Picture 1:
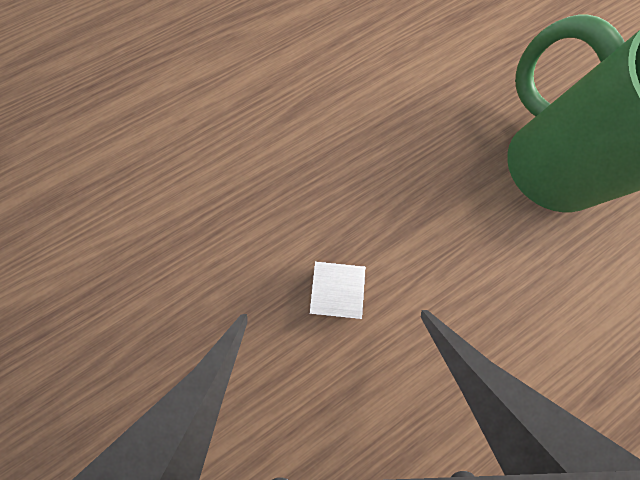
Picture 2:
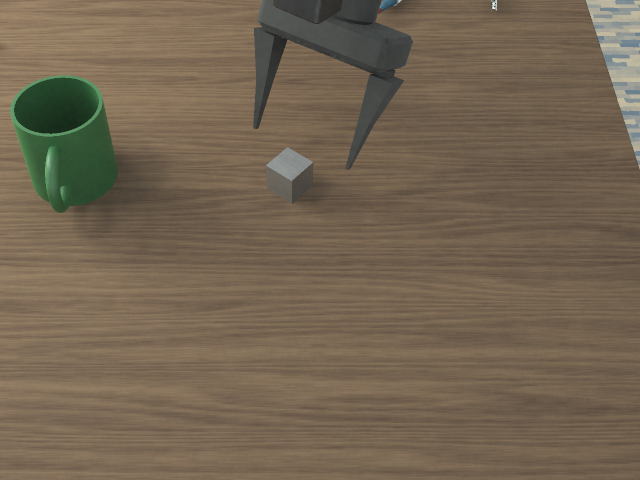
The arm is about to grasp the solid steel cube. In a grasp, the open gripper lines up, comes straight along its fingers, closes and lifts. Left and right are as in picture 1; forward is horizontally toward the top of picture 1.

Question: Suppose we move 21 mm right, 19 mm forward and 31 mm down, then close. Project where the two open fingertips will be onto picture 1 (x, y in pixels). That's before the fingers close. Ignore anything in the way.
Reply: (293, 283) and (432, 280)

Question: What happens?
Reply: It's held firmly, and lifts cleanly.
